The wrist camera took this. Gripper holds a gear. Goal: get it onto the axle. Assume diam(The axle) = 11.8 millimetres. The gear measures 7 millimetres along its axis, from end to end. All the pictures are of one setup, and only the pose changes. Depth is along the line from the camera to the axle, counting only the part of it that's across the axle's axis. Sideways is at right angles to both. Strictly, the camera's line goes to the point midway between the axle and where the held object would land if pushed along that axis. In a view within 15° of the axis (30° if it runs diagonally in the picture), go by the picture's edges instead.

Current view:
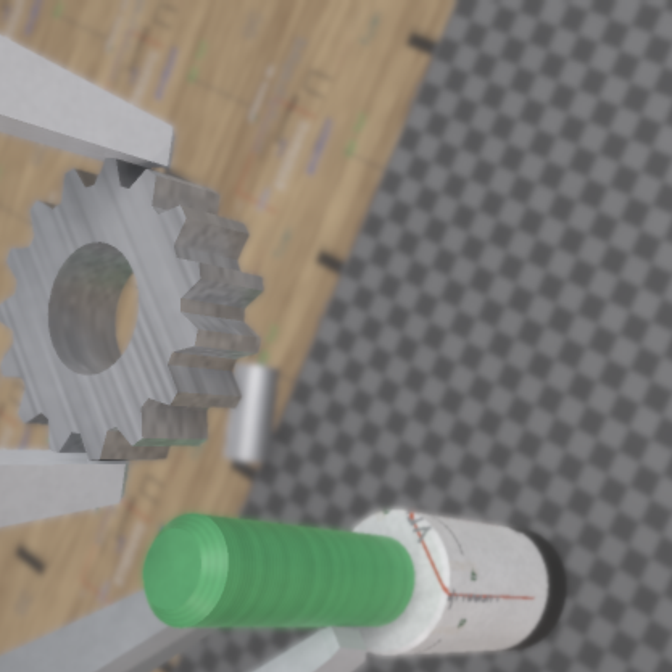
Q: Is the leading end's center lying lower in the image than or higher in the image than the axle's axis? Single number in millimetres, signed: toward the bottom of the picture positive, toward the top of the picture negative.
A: -24
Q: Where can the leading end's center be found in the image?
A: (159, 318)
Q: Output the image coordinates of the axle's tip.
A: (171, 568)
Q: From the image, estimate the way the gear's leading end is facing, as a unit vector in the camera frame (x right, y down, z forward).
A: [0.45, 0.06, 0.89]
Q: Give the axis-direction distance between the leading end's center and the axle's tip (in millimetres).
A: 8 mm

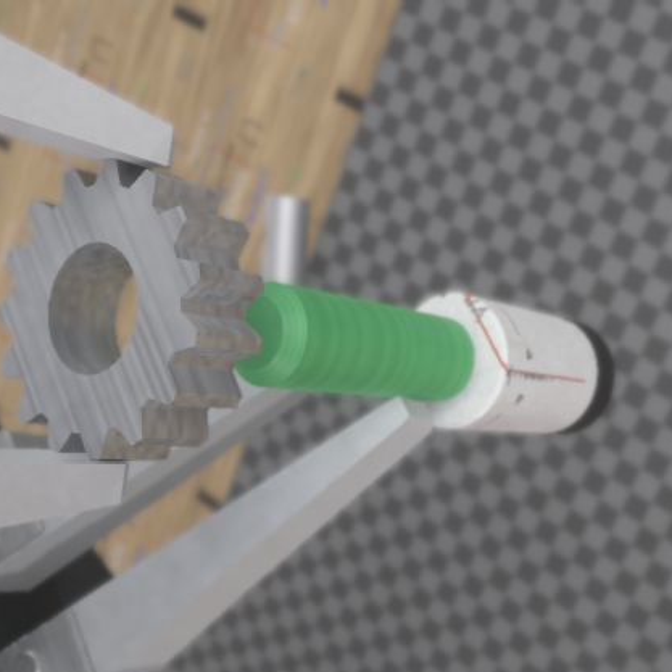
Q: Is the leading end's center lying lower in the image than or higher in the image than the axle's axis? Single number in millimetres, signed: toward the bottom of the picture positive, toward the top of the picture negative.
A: 0
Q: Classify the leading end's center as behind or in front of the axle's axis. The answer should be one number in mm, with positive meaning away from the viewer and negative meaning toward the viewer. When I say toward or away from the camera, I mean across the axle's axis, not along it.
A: 0
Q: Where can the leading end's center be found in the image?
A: (159, 318)
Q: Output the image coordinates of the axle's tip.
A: (254, 332)
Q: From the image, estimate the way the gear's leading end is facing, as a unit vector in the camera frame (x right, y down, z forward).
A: [0.45, 0.06, 0.89]
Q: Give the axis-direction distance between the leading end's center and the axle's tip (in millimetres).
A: 12 mm

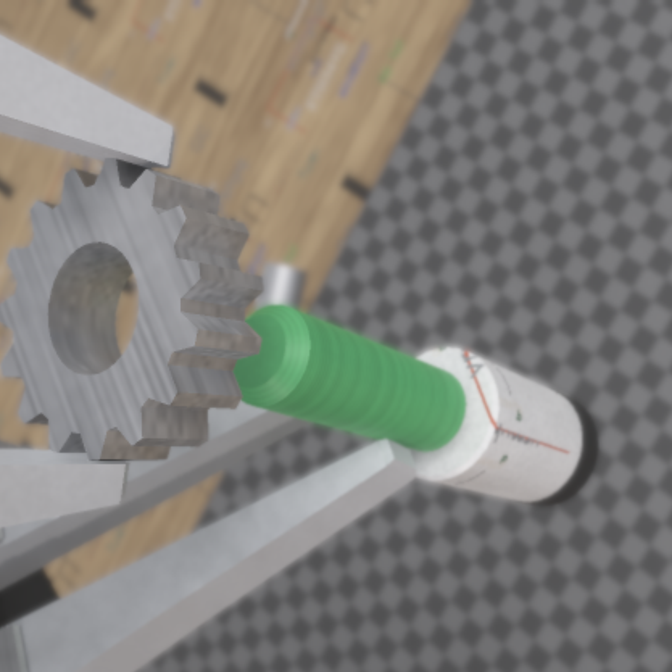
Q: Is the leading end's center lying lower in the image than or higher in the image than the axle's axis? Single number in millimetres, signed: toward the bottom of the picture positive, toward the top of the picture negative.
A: 0
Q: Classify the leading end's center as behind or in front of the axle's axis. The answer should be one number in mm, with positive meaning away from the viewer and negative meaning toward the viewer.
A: 0
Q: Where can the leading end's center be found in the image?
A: (159, 318)
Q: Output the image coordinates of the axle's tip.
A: (255, 350)
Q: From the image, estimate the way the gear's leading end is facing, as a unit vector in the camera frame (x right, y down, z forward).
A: [0.45, 0.06, 0.89]
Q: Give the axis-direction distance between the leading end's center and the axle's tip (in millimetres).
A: 13 mm

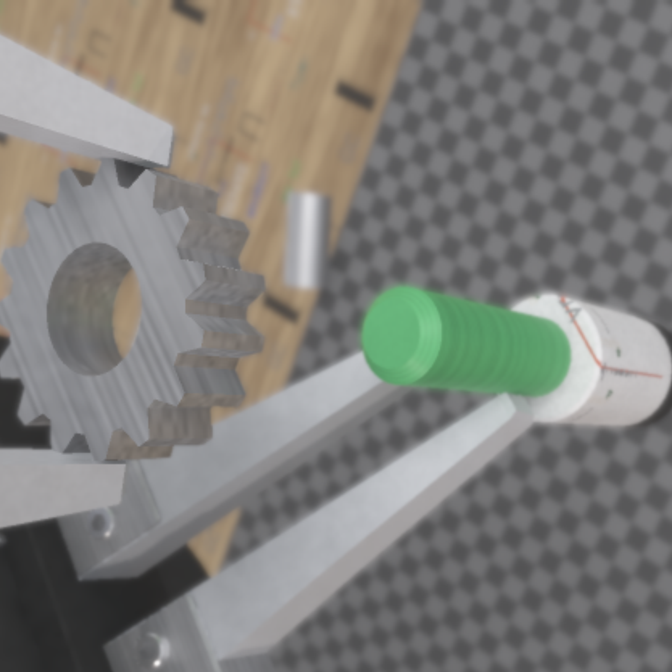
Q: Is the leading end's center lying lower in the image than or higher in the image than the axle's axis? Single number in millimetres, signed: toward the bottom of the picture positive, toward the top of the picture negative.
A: 2
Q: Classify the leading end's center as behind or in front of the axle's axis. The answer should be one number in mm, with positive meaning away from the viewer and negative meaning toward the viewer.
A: 8
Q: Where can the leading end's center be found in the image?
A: (158, 316)
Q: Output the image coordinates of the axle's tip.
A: (391, 333)
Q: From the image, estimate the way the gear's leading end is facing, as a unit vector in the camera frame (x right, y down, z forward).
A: [0.42, 0.02, 0.91]
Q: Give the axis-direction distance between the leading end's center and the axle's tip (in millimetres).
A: 26 mm

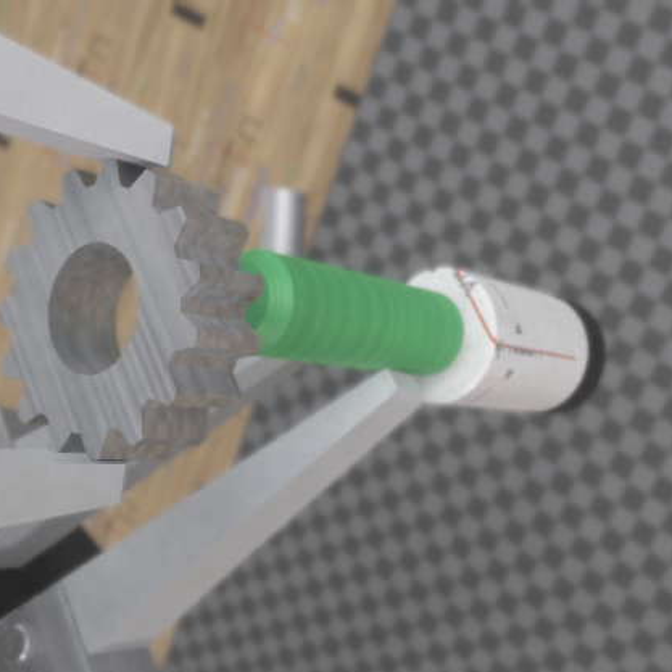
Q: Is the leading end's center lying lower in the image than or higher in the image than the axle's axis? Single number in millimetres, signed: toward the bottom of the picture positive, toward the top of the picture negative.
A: 3
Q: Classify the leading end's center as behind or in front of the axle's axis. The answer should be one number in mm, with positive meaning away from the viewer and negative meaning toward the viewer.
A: -2
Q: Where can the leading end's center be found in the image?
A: (159, 318)
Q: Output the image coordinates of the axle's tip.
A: (240, 299)
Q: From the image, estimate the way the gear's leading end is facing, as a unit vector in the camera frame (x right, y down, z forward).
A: [0.45, 0.06, 0.89]
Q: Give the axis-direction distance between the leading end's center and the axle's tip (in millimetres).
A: 11 mm

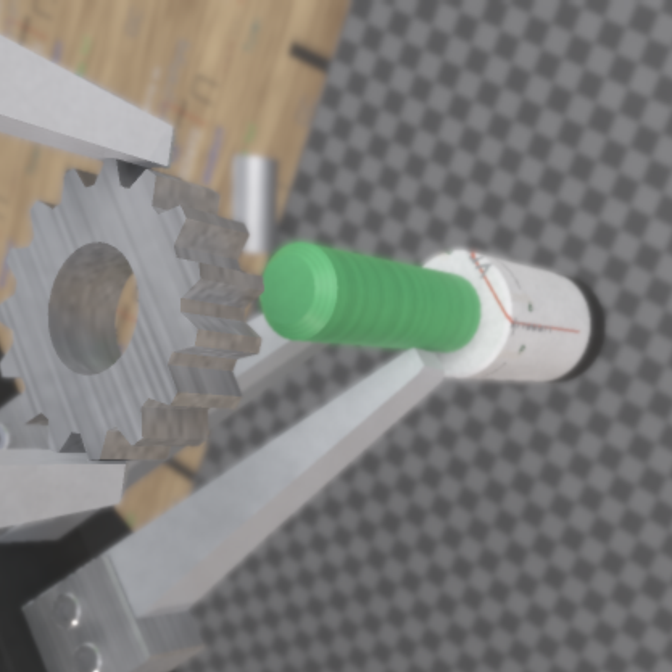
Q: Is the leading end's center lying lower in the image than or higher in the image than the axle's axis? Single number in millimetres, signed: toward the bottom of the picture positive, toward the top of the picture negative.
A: 5
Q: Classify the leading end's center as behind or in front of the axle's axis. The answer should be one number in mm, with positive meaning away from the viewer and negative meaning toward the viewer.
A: -3
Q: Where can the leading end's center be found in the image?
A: (159, 318)
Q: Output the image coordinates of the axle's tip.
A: (287, 289)
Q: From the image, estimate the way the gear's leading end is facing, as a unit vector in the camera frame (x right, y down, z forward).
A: [0.45, 0.06, 0.89]
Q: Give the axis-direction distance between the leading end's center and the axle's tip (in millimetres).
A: 21 mm

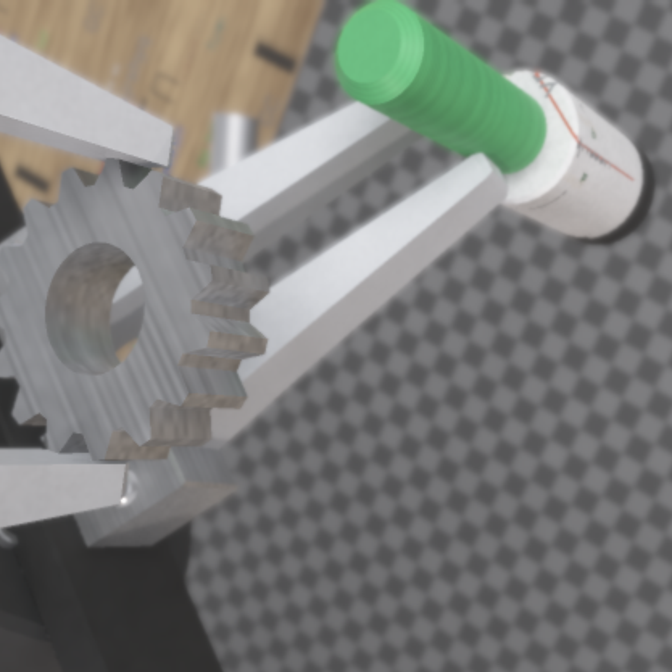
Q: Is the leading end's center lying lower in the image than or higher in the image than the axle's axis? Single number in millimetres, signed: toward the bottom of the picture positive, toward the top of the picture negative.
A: 34
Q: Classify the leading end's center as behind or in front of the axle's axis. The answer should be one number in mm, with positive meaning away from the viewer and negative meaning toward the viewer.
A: 0
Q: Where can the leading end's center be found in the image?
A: (156, 318)
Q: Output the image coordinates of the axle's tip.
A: (368, 46)
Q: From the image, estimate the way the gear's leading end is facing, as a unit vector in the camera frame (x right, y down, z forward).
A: [0.37, 0.05, 0.93]
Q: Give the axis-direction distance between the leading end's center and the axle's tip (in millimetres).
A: 17 mm

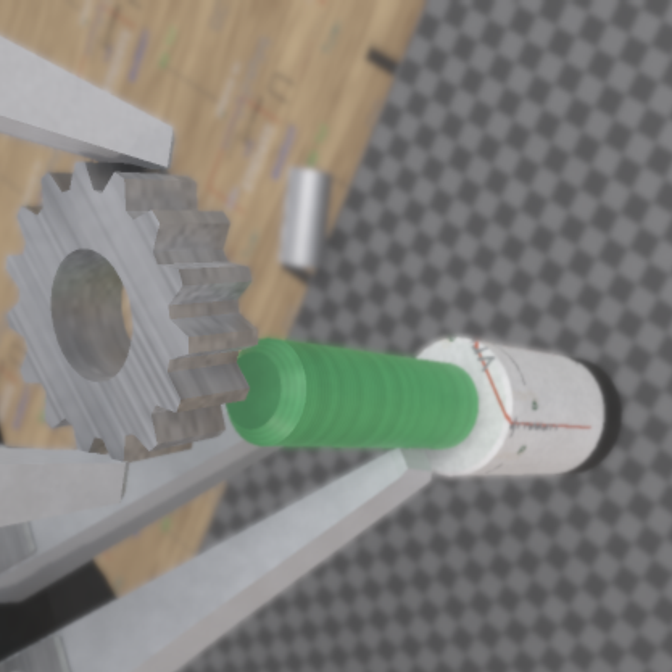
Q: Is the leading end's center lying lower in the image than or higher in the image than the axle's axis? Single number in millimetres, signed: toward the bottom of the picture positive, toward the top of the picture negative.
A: -7
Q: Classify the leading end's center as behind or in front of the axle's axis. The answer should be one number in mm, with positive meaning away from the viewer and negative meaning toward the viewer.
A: 2
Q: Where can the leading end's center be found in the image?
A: (161, 310)
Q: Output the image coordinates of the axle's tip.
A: (252, 390)
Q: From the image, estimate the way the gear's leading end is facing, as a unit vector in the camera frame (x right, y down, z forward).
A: [0.52, -0.14, 0.84]
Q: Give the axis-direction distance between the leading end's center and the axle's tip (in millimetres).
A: 11 mm
